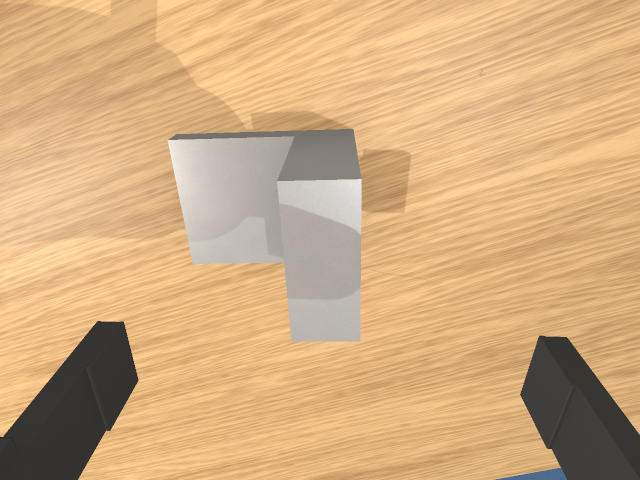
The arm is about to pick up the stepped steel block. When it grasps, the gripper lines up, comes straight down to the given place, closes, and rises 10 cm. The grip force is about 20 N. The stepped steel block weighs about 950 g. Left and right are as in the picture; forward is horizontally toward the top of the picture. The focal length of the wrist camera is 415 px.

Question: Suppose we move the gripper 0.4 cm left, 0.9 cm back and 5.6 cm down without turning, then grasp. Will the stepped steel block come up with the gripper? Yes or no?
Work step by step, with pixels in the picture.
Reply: Open fingertips: [190, 267] and [449, 275]
Their height above the table: 4.2 cm
Way in: clear.
The fingers overlap it by 2.3 cm from their tips.
Width at the pads: 2.3 cm
Once gripped, the pads press on it head-on.
Weight: about 950 g
Center of mass: [301, 217], 1.8 cm horizontally from the middle of where it's gripped
The pads can hold that.
Answer: Yes

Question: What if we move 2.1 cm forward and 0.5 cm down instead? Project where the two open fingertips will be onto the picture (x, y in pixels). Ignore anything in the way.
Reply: [123, 269] and [540, 281]

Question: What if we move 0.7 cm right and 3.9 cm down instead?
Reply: [202, 271] and [500, 280]

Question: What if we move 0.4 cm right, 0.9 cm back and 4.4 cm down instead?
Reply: [202, 284] and [481, 293]

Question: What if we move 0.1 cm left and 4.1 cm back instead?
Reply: [158, 458] and [493, 472]

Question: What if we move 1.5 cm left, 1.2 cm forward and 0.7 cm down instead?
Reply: [74, 293] and [464, 305]

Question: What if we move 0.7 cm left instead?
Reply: [104, 351] and [499, 365]
